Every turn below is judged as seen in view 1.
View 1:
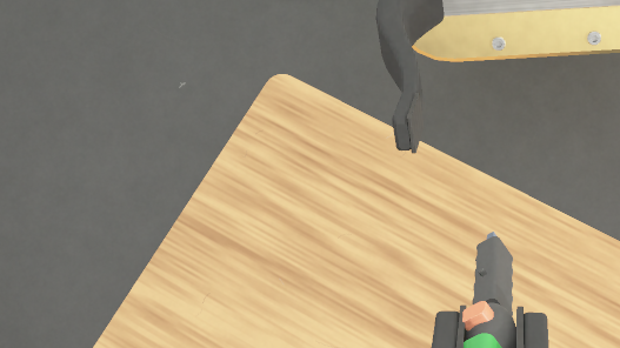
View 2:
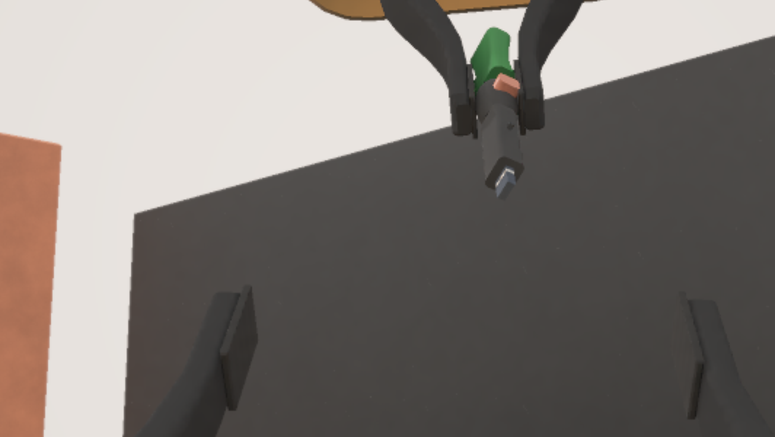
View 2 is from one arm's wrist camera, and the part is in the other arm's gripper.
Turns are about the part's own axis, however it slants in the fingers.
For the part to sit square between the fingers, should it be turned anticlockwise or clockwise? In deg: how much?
32.0° clockwise
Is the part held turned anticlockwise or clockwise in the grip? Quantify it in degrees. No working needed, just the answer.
32.0° anticlockwise
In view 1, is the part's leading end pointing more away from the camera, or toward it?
away
